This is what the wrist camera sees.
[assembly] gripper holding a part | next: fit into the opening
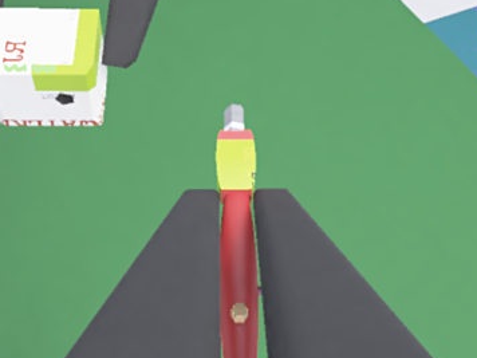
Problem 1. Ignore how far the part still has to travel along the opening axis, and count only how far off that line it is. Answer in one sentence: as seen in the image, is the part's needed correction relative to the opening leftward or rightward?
Its needed correction is leftward.

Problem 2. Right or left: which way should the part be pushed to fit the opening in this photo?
It should be pushed to the left.

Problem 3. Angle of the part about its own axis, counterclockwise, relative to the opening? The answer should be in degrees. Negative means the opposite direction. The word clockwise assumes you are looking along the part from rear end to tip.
1
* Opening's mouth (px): (64, 99)
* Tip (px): (234, 108)
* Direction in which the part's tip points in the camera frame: [-0.02, -0.80, 0.59]
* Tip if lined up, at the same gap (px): (63, 109)
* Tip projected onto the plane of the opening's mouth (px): (234, 98)
